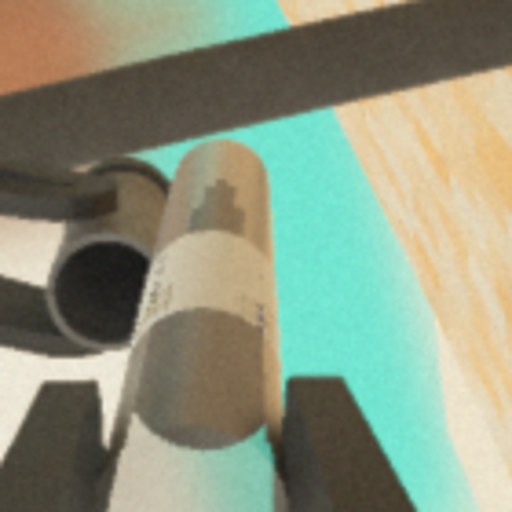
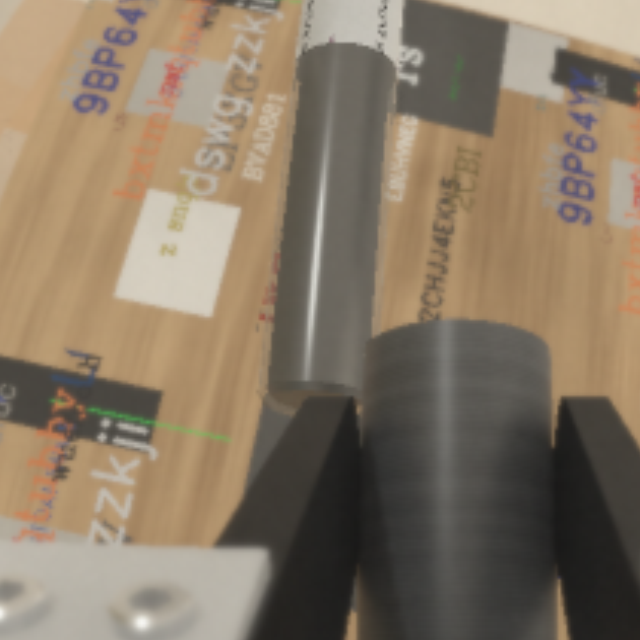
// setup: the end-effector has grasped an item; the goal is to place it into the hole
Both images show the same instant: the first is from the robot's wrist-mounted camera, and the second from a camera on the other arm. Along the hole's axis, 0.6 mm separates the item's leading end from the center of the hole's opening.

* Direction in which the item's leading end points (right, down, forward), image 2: [-0.03, 0.96, -0.28]
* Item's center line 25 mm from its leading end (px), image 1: [217, 230]
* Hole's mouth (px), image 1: [108, 293]

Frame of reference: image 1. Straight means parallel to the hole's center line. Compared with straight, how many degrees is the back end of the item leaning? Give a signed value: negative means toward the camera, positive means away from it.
+2.1°
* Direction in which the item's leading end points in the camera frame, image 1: [0.05, -0.40, 0.92]
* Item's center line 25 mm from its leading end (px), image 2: [330, 227]
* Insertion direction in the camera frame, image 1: [0.00, -0.37, 0.93]
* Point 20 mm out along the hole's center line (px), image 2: [457, 197]
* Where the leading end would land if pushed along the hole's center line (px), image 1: [221, 183]
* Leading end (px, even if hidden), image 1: [221, 184]
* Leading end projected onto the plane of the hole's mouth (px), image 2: [316, 410]
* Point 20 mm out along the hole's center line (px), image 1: [99, 335]

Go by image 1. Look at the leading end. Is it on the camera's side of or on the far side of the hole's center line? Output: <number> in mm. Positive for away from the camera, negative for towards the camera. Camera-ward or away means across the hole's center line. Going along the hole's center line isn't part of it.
-19.4
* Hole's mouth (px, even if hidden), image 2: [457, 356]
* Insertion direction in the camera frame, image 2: [0.00, 0.94, -0.33]
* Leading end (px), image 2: [316, 405]
